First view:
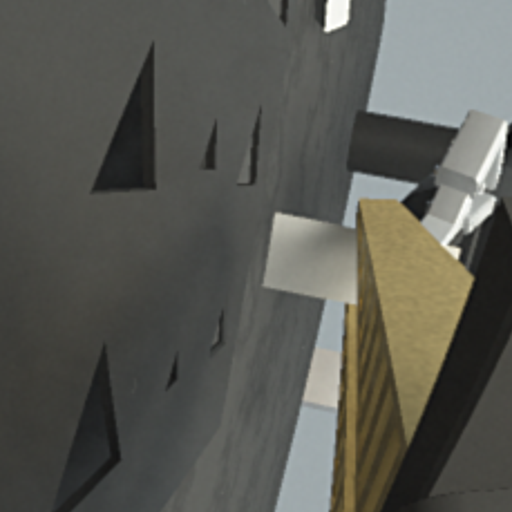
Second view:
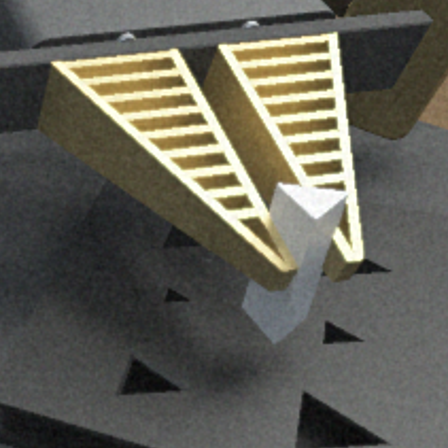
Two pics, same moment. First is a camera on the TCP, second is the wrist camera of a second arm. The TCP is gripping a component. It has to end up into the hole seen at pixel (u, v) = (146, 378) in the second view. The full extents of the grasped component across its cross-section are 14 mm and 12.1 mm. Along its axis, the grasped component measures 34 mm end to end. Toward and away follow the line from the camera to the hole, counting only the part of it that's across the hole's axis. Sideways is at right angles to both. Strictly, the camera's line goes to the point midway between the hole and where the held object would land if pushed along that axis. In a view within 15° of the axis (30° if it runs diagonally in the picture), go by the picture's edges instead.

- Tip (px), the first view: [272, 245]
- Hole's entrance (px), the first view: [220, 331]
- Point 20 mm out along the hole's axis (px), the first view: [308, 350]
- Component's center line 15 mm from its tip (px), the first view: [350, 260]
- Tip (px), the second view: [274, 322]
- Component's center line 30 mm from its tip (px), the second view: [309, 213]
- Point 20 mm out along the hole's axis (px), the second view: [160, 309]
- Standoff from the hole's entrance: 10.5 mm
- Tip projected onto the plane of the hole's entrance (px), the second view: [263, 357]
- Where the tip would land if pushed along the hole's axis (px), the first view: [218, 234]
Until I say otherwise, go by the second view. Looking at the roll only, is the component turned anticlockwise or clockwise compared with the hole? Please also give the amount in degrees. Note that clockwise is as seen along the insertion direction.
Anticlockwise, 37°
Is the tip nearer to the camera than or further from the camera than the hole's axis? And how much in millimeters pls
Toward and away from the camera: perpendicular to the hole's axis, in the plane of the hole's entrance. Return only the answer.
Further, 18.4 mm
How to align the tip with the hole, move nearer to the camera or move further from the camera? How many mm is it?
Nearer, 18.4 mm
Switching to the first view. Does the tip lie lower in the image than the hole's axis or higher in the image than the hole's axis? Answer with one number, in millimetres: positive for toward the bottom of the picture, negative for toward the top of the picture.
-19.4
